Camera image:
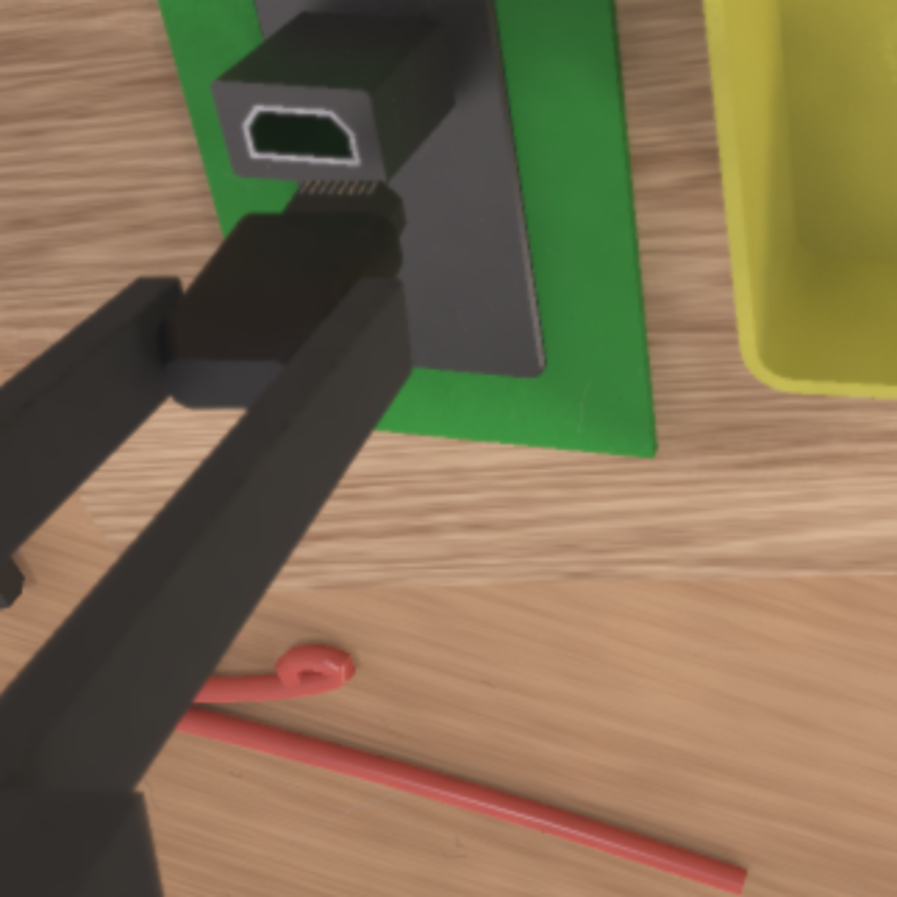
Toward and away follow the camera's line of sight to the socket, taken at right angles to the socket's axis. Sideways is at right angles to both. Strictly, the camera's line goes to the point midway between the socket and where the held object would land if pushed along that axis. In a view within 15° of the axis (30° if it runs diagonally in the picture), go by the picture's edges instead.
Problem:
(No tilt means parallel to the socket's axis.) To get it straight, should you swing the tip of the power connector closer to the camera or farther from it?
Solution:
closer
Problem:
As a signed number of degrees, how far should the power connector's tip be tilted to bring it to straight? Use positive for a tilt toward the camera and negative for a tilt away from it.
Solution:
+6°
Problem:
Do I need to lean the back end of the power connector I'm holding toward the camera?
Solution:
No.
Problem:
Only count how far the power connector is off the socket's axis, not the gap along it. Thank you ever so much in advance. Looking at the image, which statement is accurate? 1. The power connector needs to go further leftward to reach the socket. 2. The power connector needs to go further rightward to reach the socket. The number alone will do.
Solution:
1
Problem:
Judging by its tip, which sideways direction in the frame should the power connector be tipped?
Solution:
Right
